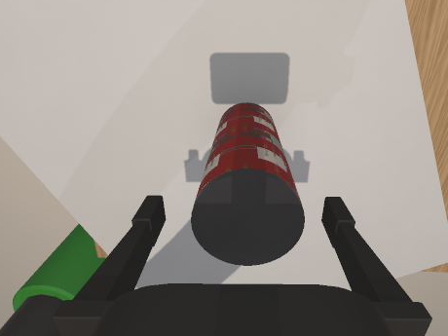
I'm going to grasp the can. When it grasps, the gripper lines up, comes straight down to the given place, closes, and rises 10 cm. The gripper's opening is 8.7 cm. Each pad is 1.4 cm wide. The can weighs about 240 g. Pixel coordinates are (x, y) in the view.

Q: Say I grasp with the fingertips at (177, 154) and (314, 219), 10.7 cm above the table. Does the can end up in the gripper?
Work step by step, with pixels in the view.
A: Way in: clear.
The fingers overlap it by 2.7 cm from their tips.
Width at the pads: 5.2 cm
Once gripped, the pads press on it head-on.
Weight: about 240 g
Center of mass: (246, 161), 0.3 cm horizontally from the middle of where it's gripped
The pads can hold that.
Answer: Yes.
